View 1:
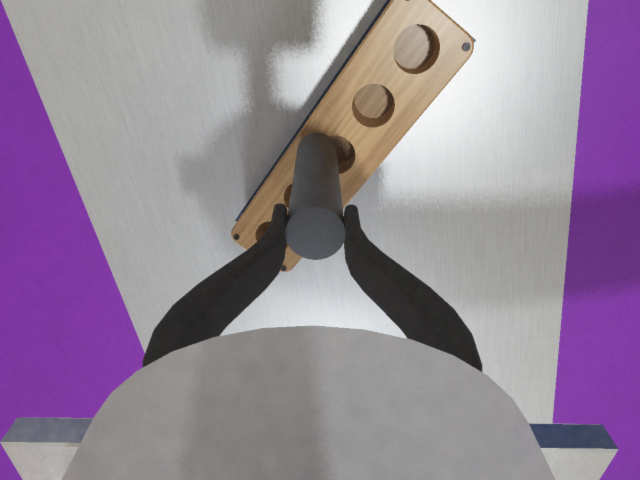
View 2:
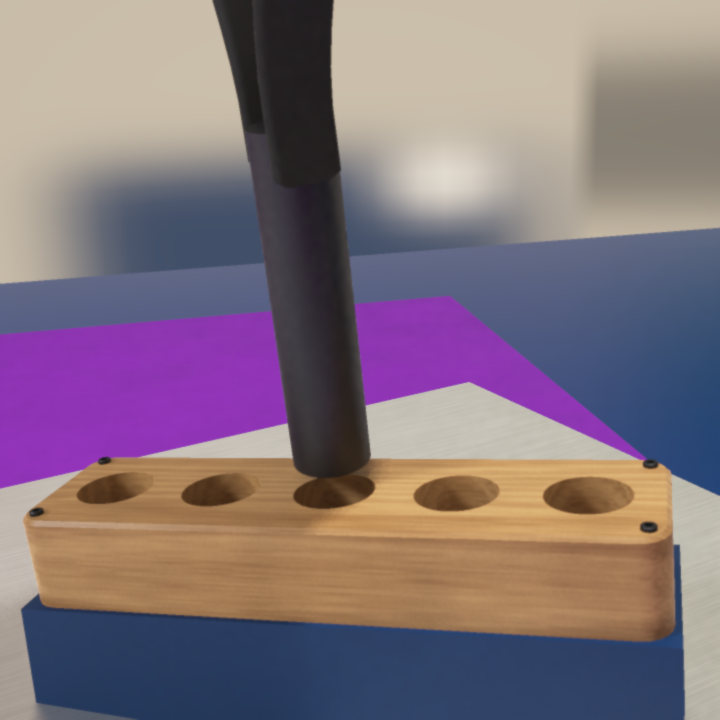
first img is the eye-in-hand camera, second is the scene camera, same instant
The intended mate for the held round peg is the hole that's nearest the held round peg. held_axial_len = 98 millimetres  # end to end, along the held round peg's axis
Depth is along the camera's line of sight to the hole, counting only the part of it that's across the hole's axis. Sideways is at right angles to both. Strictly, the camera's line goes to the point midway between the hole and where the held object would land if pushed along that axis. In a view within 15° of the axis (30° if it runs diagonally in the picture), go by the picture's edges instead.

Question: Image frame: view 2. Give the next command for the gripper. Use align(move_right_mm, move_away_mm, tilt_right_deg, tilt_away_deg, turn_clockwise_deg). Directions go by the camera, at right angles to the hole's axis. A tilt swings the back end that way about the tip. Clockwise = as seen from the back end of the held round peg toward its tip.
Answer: align(-0.6, -10.9, 0, 8, 0)
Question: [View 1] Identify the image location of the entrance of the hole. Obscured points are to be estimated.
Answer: (335, 155)
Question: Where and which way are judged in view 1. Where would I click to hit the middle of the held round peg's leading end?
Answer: (316, 152)
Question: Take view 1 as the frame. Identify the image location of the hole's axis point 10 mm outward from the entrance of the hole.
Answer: (333, 160)
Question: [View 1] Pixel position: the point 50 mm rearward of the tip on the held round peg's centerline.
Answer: (316, 185)
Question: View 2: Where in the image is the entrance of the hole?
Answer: (334, 490)
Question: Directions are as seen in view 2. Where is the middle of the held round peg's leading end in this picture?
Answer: (332, 457)
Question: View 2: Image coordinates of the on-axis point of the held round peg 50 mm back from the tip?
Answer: (312, 300)
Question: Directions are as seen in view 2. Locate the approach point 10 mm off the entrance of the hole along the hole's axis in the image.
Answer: (330, 458)
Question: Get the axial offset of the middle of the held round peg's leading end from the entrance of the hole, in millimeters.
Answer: 5.9 mm
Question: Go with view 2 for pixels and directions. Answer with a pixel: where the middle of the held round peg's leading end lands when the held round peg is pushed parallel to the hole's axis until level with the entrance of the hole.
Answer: (334, 476)
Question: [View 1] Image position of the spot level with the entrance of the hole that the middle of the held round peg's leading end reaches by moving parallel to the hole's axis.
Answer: (318, 149)
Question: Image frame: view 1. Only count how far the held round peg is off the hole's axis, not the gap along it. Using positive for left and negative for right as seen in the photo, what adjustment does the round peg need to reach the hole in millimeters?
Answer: -10.9 mm
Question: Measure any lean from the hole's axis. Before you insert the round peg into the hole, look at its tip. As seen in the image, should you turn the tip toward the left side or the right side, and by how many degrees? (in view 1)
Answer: The right side, 8 degrees
